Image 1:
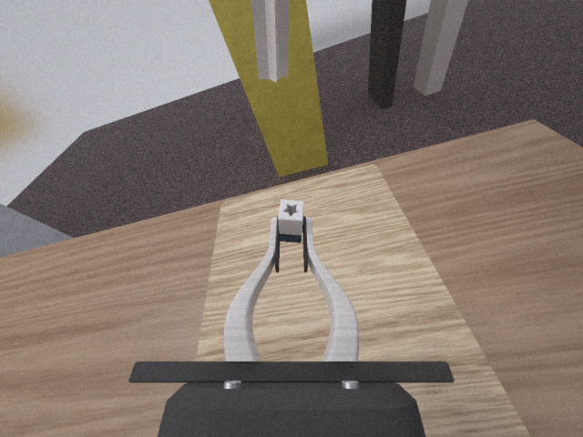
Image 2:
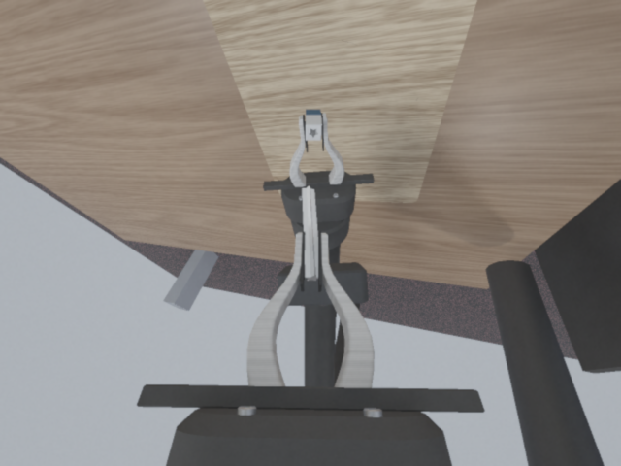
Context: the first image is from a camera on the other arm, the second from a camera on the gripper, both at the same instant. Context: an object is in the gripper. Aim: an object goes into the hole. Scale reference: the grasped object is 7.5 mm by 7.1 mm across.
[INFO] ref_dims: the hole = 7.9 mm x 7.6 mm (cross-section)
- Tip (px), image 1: [272, 75]
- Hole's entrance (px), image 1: [291, 209]
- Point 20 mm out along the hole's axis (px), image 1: [291, 179]
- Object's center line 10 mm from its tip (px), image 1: [269, 20]
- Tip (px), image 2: [307, 190]
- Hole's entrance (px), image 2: [313, 133]
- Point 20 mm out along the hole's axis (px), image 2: [314, 149]
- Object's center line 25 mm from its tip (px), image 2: [309, 225]
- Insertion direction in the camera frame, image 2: [-0.01, -0.83, 0.55]
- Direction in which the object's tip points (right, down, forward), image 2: [-0.05, -0.85, 0.52]
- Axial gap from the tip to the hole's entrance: 57 mm
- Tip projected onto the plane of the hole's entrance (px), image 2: [307, 135]
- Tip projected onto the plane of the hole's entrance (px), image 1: [281, 211]
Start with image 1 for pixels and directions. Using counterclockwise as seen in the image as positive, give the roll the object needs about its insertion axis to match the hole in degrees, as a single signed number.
-24
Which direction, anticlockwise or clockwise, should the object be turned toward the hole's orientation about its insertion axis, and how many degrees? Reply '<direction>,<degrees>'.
clockwise,24
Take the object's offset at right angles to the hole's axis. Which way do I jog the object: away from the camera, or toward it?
away
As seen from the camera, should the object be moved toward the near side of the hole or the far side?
far
